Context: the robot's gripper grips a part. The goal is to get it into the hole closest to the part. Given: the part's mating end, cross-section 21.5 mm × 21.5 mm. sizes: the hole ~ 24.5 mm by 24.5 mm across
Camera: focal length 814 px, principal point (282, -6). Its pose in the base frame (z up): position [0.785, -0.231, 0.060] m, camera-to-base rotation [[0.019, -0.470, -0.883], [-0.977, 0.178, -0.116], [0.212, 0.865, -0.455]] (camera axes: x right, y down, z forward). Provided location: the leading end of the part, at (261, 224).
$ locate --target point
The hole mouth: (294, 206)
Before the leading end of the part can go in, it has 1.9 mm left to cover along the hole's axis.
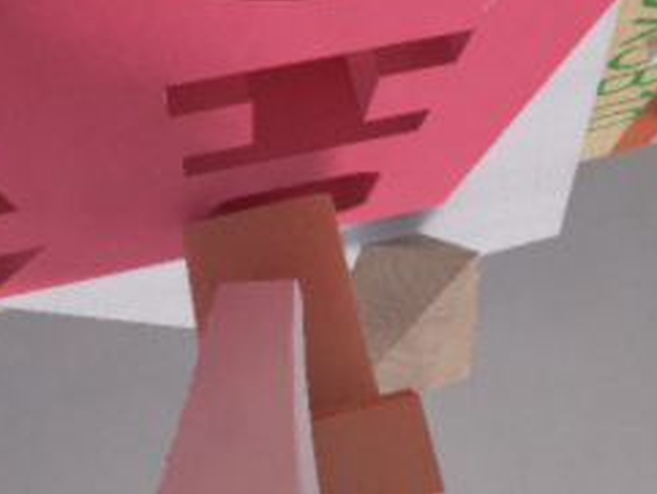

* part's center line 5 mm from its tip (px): (268, 258)
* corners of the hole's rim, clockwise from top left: (210, 203), (384, 167), (362, 209), (216, 240)
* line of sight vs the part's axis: 78.0°
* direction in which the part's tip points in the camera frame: [-0.21, -0.86, 0.46]
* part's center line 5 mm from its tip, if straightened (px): (268, 258)
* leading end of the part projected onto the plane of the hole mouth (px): (258, 211)
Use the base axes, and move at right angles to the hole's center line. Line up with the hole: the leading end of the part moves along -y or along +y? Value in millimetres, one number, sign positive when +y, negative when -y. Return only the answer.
-5
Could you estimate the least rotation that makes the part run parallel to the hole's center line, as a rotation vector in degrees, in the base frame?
[0, 0, 0]
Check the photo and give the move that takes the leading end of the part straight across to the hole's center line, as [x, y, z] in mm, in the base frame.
[-1.7, -5.4, 0.0]
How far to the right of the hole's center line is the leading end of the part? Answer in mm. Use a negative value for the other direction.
-5
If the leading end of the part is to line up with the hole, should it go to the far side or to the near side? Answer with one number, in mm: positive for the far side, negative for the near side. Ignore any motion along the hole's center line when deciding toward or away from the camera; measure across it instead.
2
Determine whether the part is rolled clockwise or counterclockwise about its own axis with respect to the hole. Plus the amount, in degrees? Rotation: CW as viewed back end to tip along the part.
counterclockwise, 6.8°
